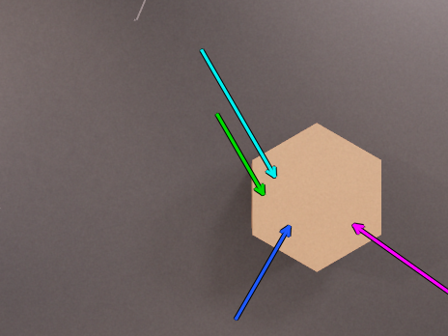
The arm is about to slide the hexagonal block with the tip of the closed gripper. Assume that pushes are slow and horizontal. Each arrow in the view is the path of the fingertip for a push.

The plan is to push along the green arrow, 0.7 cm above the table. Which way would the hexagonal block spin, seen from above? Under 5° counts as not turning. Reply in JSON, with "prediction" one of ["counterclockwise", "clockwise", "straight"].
{"prediction": "counterclockwise"}
